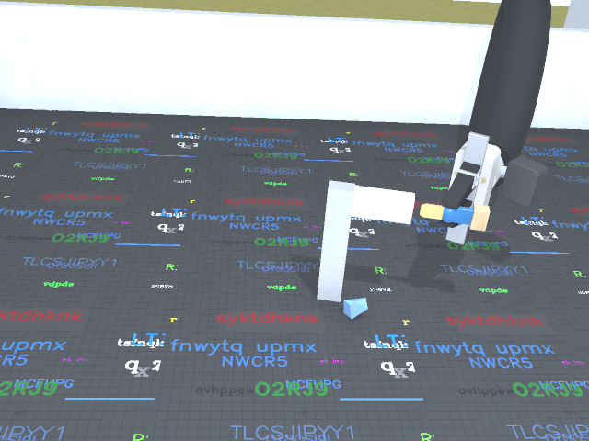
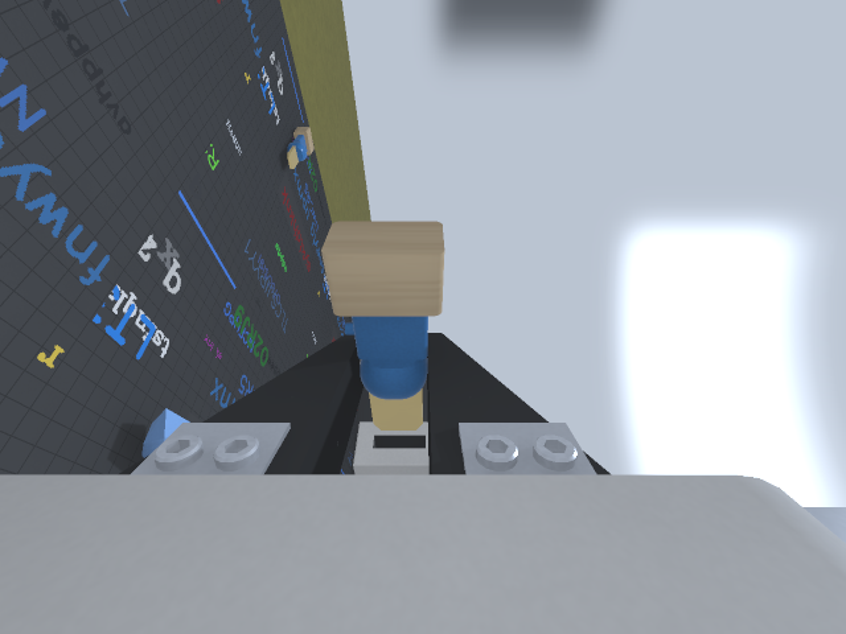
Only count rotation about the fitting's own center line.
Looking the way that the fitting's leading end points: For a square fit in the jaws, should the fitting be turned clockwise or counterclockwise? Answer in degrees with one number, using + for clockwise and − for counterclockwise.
0.0
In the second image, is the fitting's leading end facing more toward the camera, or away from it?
Away
